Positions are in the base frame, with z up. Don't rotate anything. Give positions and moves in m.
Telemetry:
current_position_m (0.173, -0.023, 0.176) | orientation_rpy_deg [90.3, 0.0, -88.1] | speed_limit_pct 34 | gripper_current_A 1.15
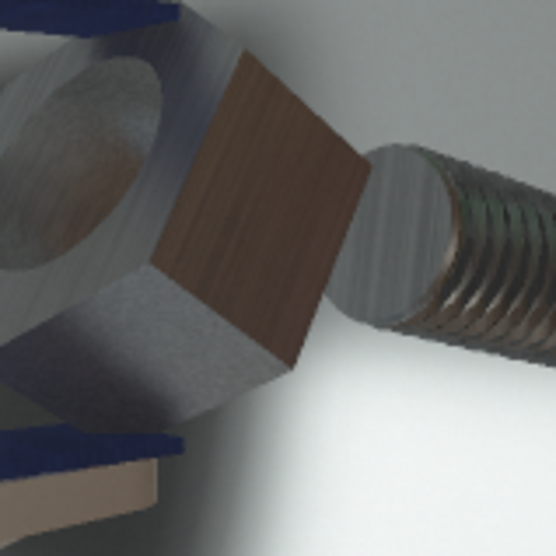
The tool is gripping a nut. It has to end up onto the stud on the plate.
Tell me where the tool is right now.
(0.173, -0.023, 0.176)
